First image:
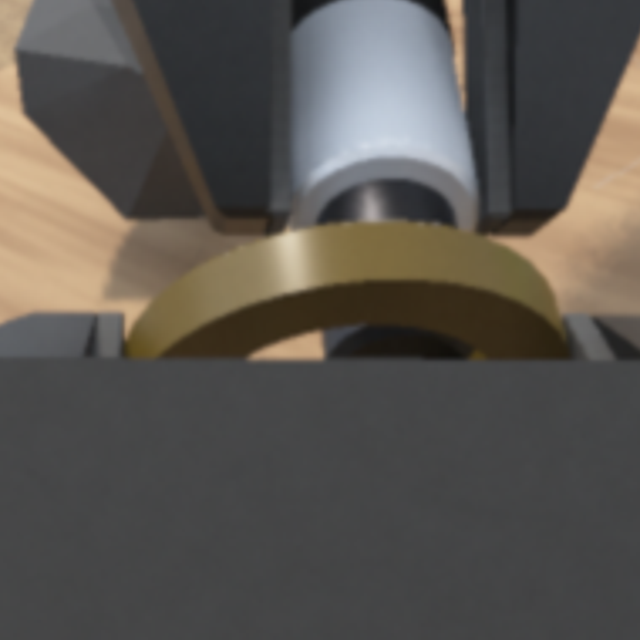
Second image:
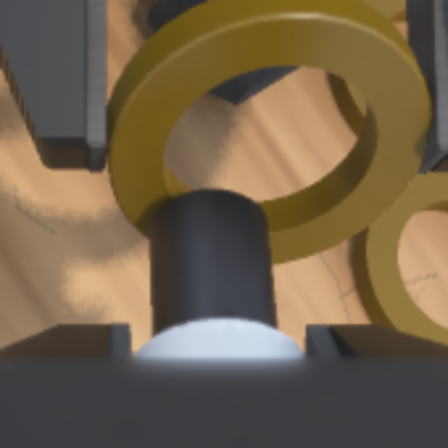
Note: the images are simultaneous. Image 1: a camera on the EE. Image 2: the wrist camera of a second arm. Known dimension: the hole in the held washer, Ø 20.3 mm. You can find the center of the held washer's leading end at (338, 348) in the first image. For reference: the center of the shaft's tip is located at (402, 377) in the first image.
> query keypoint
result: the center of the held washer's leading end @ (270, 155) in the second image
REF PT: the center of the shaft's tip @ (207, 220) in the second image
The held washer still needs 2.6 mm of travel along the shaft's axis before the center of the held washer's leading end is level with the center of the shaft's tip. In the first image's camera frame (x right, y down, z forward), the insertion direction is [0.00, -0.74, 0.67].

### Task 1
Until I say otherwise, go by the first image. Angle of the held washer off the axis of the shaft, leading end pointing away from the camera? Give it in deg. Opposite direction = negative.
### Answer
-9
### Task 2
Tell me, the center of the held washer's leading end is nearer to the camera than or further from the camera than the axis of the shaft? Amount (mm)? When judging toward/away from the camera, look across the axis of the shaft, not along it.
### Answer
Nearer, 7 mm
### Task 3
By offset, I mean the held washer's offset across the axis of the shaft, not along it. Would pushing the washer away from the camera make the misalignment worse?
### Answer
No
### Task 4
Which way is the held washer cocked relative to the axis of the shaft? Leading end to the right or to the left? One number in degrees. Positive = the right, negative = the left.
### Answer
-4
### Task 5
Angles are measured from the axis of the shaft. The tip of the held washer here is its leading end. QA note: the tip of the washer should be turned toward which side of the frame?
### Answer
Right
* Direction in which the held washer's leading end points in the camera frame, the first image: [-0.08, -0.83, 0.56]
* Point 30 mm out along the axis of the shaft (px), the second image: (194, 6)
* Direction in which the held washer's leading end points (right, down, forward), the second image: [0.10, 0.76, -0.64]
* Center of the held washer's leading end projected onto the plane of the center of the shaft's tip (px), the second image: (272, 177)
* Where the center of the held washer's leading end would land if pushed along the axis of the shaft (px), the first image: (335, 319)
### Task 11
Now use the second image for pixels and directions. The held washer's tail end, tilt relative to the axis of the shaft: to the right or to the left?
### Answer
Left
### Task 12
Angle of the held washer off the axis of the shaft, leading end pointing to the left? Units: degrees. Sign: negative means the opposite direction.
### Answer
-6
